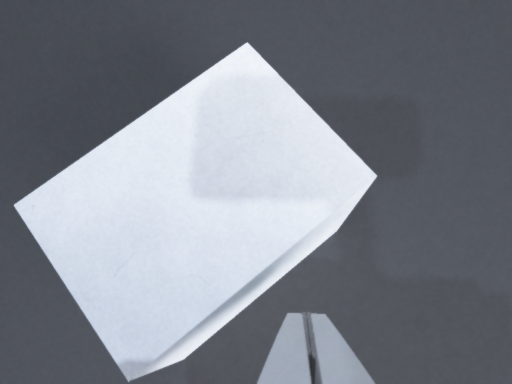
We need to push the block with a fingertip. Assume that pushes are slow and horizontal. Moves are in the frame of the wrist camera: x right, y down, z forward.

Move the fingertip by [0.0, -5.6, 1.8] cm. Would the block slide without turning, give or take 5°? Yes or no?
No

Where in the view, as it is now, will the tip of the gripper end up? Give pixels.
[299, 129]

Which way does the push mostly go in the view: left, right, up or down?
up

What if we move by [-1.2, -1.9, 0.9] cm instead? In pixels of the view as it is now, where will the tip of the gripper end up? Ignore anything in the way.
[258, 256]
